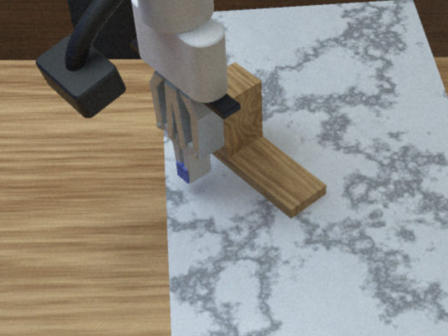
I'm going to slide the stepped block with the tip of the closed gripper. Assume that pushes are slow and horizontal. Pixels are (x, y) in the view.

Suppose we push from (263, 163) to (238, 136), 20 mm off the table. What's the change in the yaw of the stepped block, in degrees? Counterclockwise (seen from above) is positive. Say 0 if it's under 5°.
0
